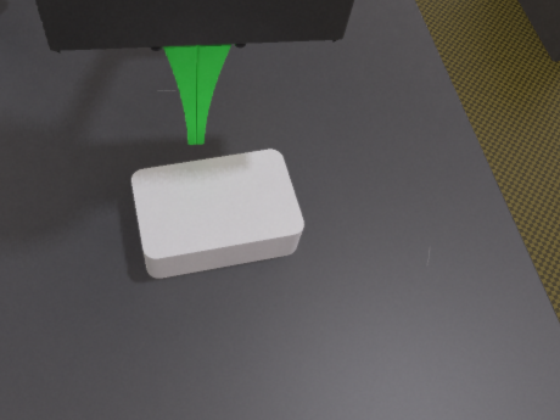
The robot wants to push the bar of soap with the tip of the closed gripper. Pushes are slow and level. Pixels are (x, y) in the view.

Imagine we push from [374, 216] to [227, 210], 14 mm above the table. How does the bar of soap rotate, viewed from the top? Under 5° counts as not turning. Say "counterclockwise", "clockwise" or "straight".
straight
